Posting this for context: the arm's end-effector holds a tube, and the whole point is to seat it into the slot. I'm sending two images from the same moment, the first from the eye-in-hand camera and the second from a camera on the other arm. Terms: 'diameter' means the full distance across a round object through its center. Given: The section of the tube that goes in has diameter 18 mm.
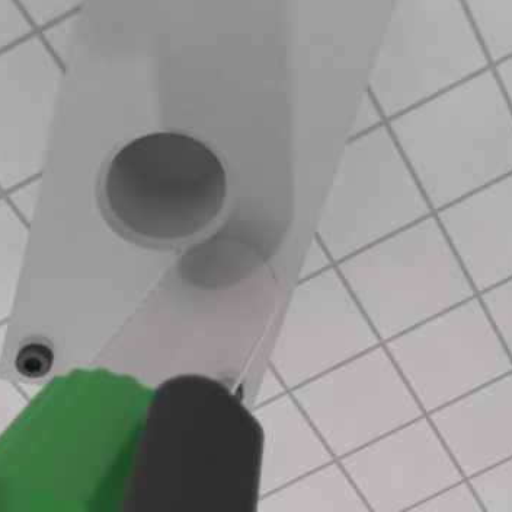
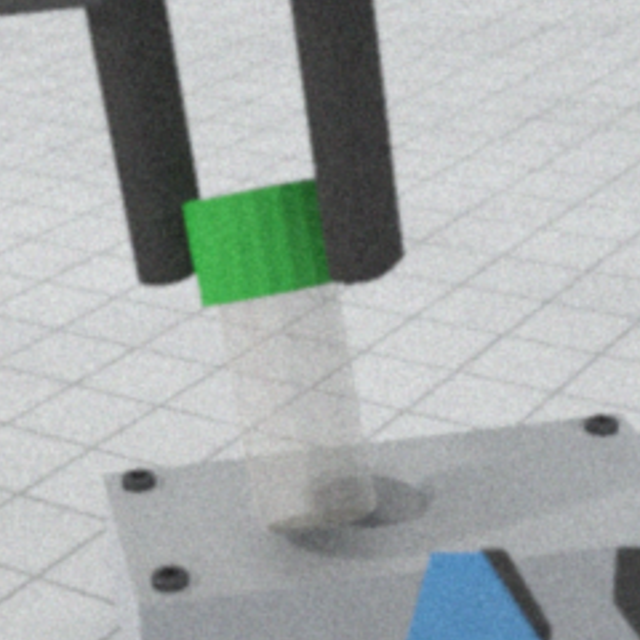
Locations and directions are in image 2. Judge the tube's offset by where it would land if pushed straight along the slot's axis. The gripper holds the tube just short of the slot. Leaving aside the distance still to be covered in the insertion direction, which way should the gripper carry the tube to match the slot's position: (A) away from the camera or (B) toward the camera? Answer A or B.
A
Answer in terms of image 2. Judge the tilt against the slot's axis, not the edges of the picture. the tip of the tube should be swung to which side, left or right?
left
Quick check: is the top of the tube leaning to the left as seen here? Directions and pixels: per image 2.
Yes.
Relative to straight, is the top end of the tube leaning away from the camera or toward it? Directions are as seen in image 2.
It leans 18 degrees away from the camera.
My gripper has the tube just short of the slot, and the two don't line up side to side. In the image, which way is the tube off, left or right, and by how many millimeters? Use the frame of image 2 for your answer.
Left, 8 mm
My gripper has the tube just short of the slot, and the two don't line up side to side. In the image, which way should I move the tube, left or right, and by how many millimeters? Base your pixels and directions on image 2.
Right, 8 mm
